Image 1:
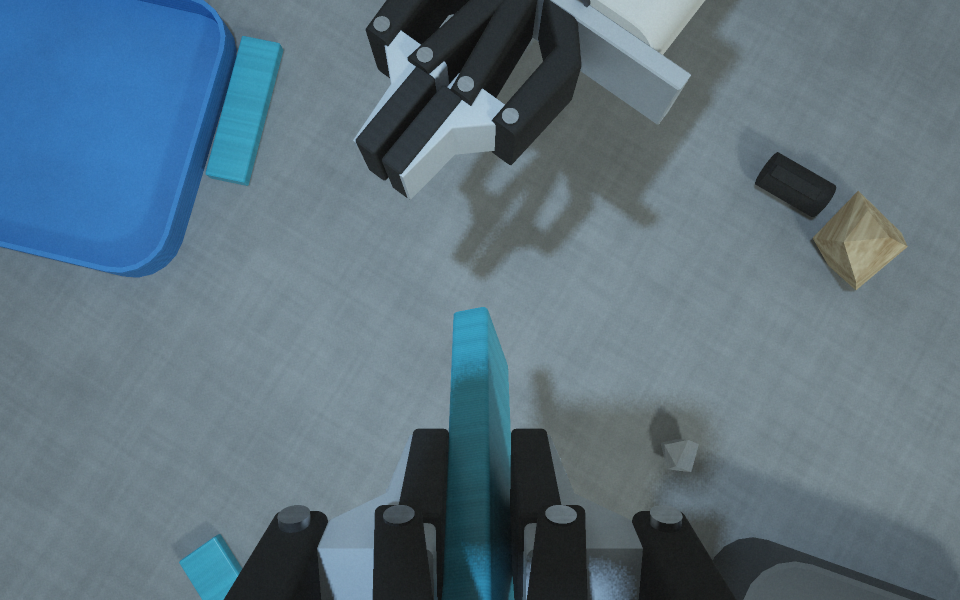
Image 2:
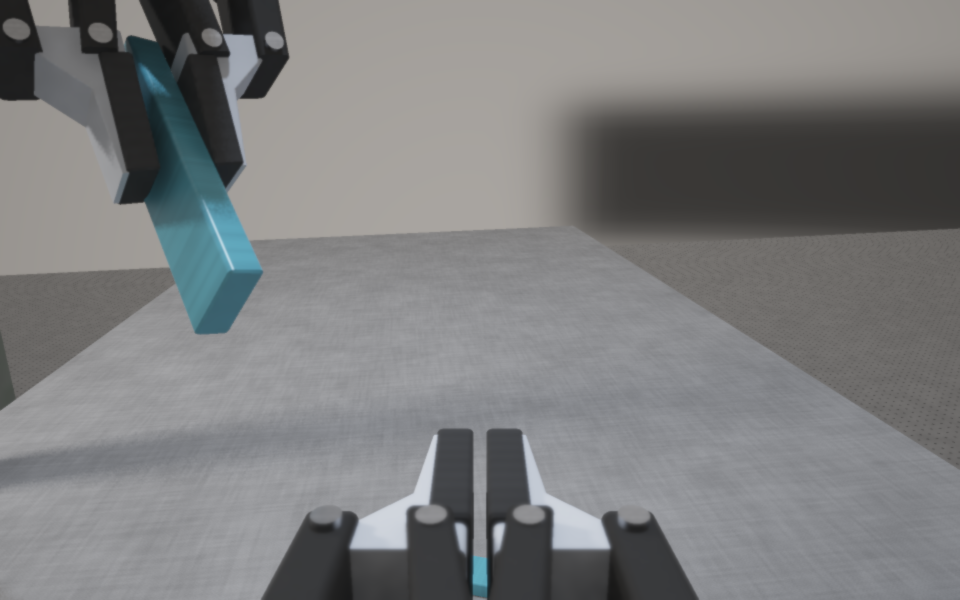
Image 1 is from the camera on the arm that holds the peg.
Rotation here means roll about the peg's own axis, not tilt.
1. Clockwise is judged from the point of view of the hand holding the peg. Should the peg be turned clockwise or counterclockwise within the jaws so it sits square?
clockwise
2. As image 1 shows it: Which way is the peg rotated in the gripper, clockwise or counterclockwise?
counterclockwise
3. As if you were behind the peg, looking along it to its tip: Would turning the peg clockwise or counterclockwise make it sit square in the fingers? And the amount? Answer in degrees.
clockwise, 15°
